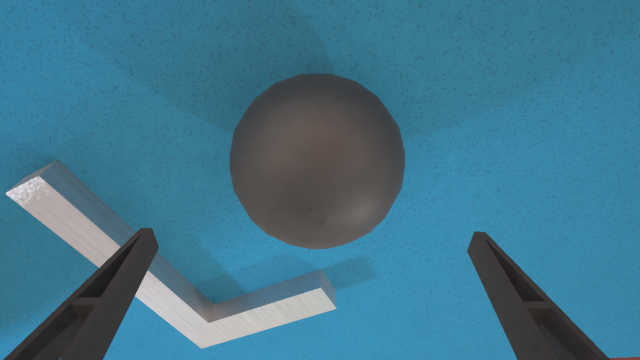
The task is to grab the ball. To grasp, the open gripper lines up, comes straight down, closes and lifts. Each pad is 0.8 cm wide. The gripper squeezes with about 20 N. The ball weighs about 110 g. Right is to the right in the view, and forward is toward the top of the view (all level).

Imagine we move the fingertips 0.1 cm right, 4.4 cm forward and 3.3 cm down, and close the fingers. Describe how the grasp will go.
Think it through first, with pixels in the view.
Open fingertips: (161, 57) and (470, 63)
Their height above the table: 5.0 cm
Way in: clear.
Between the pads: nothing. They close 1.0 cm to the side of it.
Answer: The fingers miss it, and close on air.

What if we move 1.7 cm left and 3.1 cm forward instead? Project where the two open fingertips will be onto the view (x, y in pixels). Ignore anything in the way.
(50, 146) and (432, 151)

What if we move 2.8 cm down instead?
(186, 183) and (442, 186)
